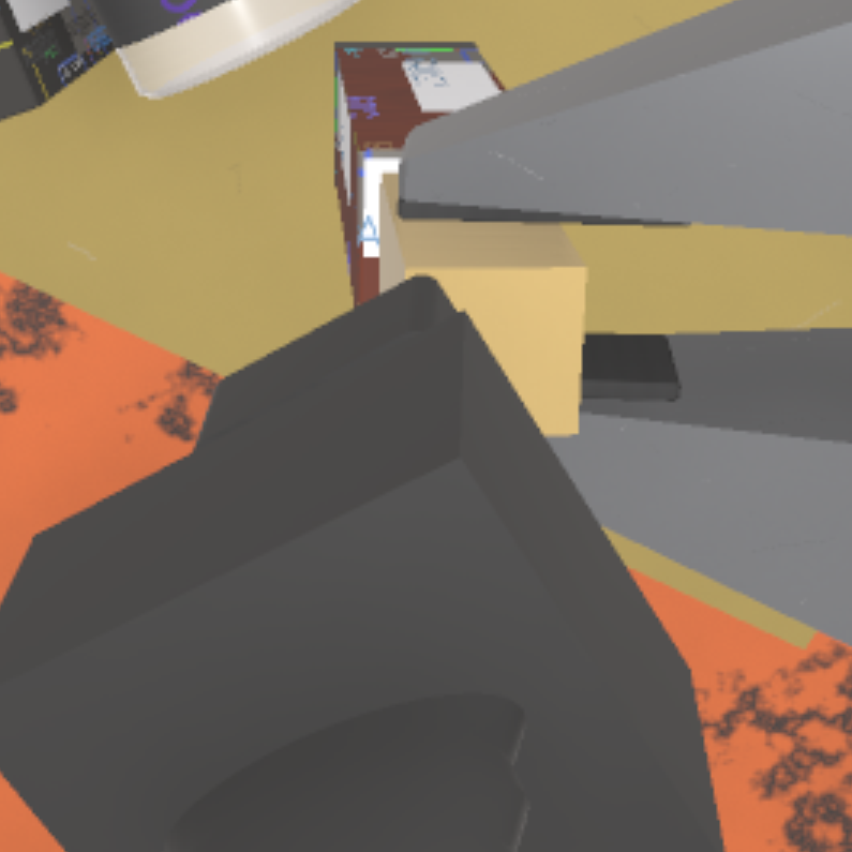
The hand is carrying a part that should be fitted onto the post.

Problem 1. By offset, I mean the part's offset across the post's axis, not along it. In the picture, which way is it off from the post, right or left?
left
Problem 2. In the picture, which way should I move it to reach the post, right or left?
right
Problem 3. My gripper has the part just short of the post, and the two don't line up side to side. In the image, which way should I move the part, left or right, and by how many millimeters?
Right, 11.0 mm
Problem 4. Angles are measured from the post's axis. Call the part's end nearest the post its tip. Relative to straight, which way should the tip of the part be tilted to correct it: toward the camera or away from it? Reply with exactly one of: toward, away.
away
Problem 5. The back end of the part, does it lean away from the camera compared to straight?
Yes
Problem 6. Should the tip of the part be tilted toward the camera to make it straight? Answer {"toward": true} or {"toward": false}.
{"toward": false}
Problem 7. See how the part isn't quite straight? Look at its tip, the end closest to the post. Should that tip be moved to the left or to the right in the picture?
Left
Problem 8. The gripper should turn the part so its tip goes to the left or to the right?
So the tip goes to the left.
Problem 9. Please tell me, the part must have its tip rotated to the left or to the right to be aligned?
To the left.
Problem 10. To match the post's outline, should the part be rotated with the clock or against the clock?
with
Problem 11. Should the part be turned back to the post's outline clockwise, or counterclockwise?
clockwise
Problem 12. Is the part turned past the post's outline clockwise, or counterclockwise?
counterclockwise
